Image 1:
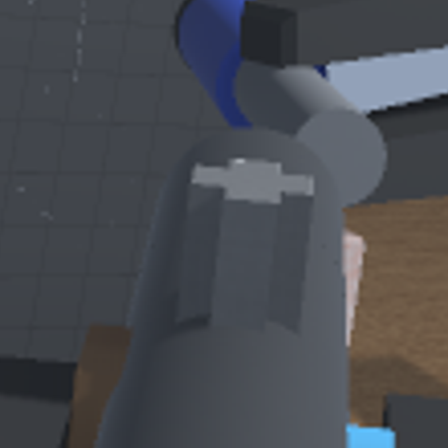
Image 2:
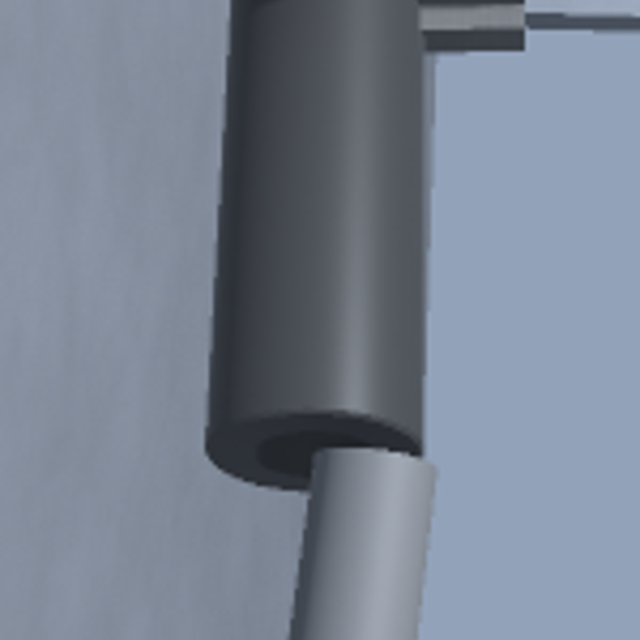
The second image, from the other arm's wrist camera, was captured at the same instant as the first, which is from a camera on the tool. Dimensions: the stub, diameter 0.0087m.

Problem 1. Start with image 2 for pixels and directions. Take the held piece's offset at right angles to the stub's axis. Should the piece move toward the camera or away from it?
toward
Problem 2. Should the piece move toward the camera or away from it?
toward
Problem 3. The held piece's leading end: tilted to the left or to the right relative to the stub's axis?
Right
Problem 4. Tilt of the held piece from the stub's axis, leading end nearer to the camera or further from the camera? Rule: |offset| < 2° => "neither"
Nearer
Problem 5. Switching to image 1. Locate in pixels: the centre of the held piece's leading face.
(249, 218)
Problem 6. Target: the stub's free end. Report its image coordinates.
(338, 158)
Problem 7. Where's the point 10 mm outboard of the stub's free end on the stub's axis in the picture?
(358, 180)
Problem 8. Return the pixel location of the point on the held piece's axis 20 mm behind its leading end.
(240, 306)
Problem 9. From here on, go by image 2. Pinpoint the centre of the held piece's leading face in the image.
(315, 455)
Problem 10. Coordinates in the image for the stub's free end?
(376, 462)
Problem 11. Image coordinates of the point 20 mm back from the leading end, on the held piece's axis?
(321, 215)
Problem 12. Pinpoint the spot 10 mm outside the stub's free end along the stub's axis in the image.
(394, 325)
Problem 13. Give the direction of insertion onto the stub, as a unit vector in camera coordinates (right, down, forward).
[-0.11, 0.92, -0.36]
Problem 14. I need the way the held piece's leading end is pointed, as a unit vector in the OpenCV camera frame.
[0.01, 0.86, -0.51]
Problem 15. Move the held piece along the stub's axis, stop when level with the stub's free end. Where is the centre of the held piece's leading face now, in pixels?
(312, 477)
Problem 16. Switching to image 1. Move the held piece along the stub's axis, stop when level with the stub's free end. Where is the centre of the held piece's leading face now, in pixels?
(247, 214)
